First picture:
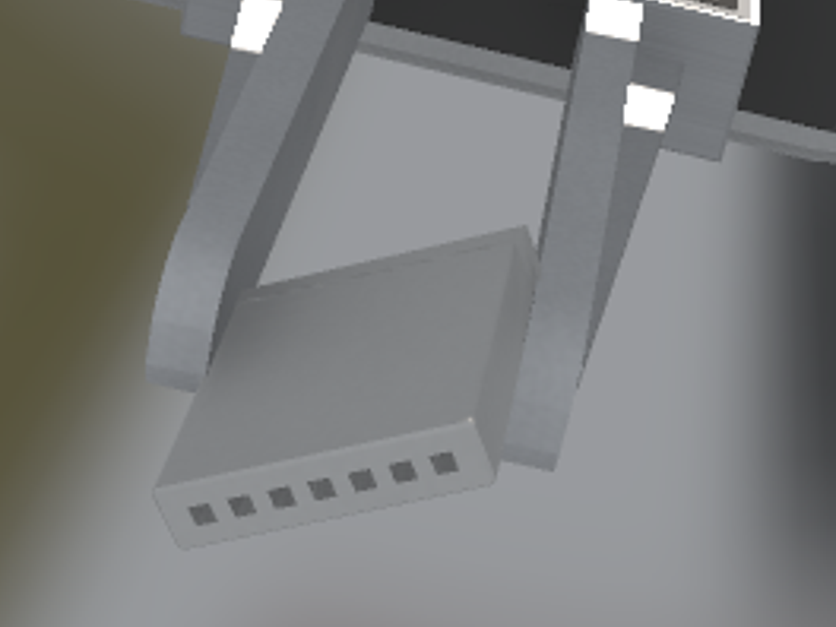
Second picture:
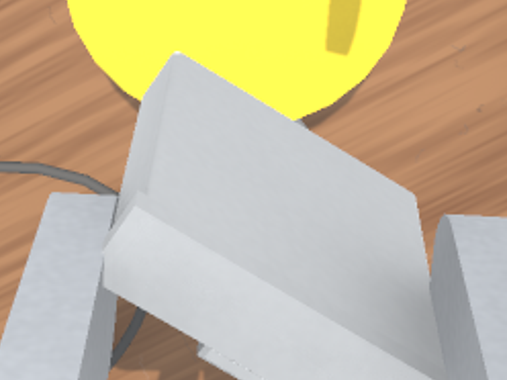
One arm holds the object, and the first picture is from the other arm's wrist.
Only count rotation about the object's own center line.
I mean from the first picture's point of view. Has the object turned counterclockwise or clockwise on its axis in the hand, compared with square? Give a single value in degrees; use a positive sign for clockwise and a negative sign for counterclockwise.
-30

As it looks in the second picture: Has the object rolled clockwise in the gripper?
yes

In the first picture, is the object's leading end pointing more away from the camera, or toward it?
toward

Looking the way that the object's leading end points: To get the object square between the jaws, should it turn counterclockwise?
yes
